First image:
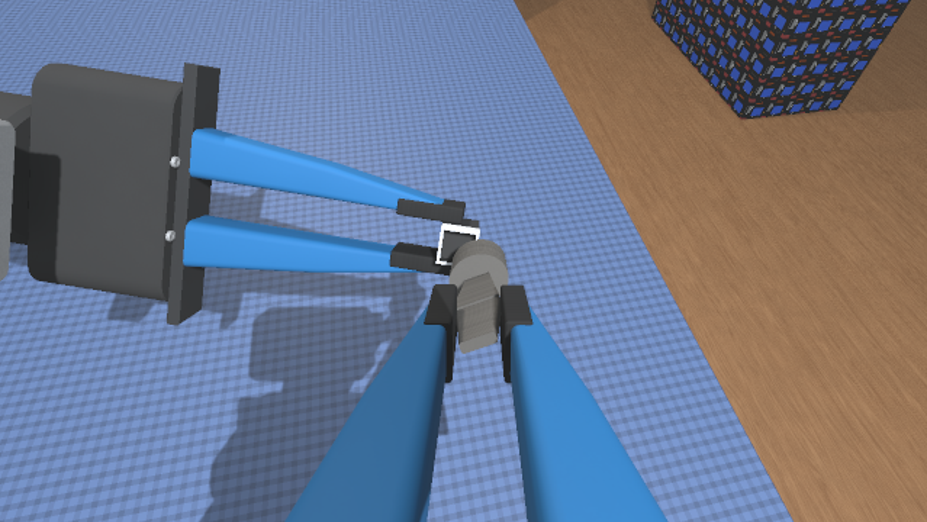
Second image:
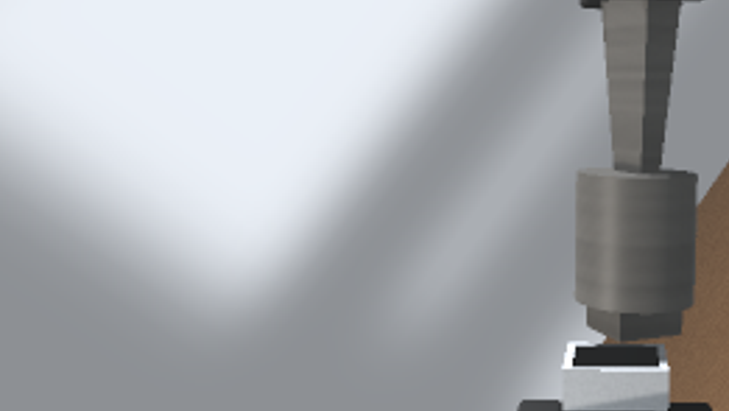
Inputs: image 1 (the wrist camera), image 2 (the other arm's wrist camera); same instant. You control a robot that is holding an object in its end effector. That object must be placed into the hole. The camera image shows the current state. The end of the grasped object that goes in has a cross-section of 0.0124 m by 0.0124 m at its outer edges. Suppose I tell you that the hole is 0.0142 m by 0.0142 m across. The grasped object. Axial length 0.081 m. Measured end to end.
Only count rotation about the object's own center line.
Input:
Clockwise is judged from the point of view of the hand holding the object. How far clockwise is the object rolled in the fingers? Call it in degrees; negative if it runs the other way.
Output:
-20
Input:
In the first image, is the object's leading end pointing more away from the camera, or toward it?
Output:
Away
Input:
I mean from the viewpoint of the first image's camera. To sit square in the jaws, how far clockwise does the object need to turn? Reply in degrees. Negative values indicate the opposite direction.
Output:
20
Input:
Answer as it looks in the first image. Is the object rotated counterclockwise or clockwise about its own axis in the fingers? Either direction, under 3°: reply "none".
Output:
Counterclockwise
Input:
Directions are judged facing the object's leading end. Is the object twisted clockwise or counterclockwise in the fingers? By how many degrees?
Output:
20° clockwise
